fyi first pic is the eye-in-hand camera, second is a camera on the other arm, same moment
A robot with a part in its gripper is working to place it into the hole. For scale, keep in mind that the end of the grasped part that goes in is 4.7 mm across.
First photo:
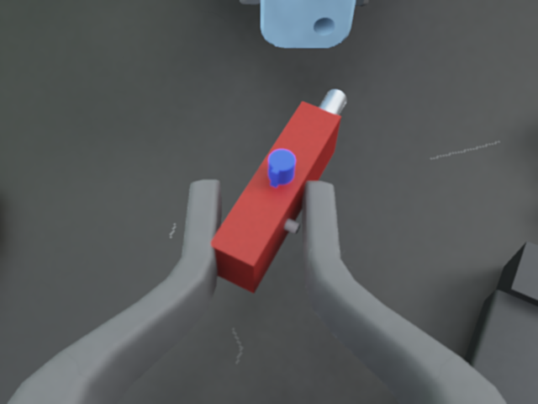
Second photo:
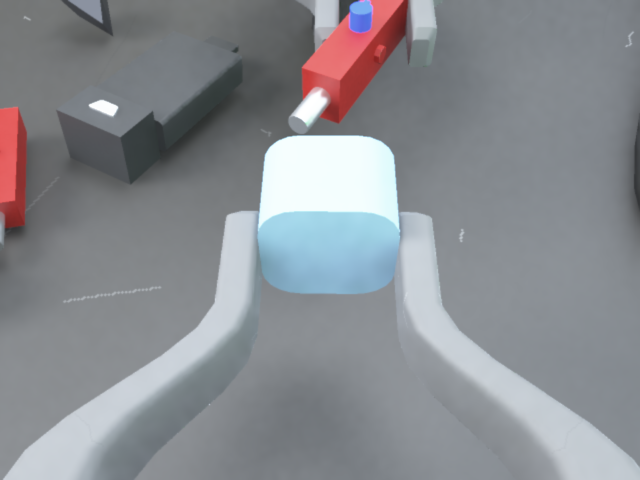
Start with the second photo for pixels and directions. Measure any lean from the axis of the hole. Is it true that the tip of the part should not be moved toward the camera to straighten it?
No

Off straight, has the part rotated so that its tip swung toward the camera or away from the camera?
Away from the camera

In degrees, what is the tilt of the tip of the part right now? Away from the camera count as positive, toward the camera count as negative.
+2°

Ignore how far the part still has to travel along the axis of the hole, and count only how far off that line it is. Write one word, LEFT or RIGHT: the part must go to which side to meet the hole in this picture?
RIGHT

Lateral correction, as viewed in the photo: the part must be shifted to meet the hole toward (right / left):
Right

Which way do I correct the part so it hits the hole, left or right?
right

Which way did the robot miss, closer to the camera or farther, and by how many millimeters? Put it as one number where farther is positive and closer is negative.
+2.6 mm

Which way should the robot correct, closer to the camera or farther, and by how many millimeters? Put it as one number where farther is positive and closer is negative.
-2.6 mm

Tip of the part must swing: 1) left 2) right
2

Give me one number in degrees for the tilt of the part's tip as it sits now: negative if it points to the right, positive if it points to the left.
+27°

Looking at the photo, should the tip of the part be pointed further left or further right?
It should be pointed further right.
